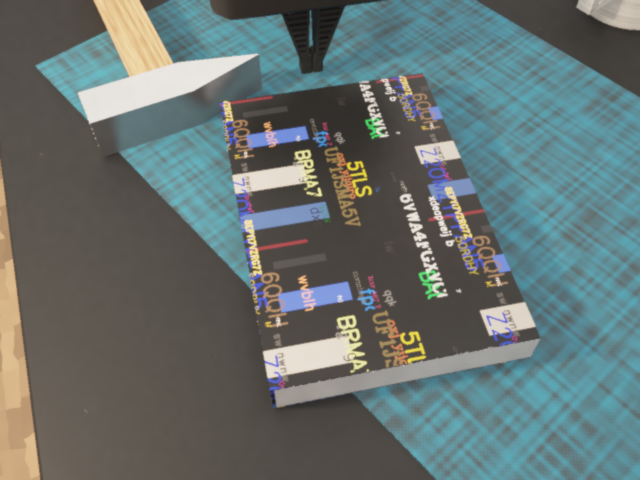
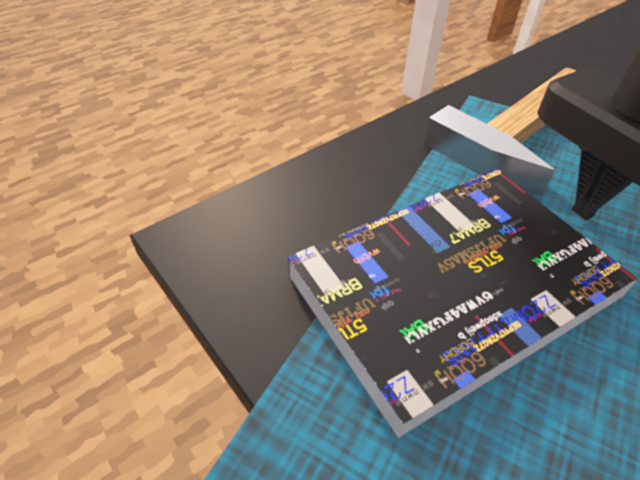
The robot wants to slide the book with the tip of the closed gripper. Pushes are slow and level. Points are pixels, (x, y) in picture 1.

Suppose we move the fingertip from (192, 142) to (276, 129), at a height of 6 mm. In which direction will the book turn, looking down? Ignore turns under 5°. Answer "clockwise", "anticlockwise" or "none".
clockwise
